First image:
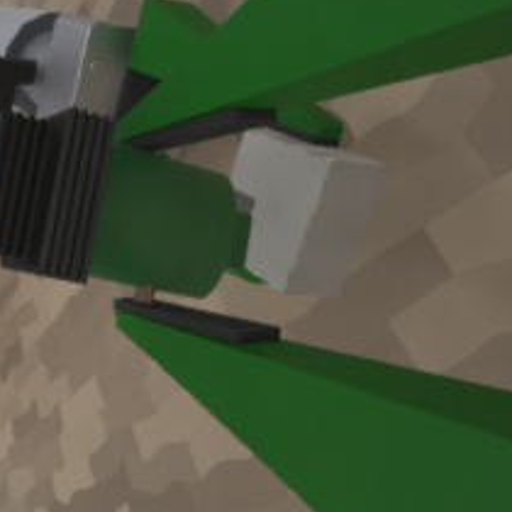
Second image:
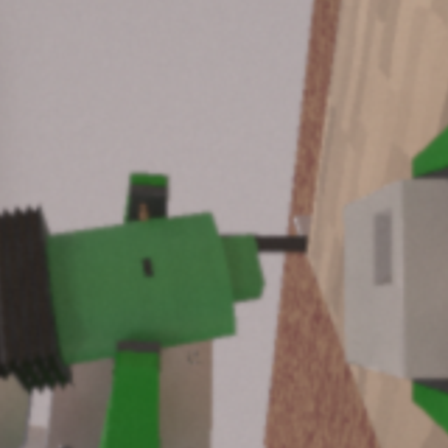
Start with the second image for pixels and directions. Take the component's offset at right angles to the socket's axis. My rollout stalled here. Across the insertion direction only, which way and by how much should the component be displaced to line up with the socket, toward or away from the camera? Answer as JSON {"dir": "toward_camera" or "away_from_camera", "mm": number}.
{"dir": "toward_camera", "mm": 22.8}
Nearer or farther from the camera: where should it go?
nearer
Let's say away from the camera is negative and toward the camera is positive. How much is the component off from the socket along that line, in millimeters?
-22.8 mm
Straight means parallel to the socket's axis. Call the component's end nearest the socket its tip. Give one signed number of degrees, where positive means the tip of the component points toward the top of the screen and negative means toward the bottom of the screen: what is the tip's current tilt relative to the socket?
9
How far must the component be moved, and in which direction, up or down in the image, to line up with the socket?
3.6 mm up
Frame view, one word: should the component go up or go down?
up
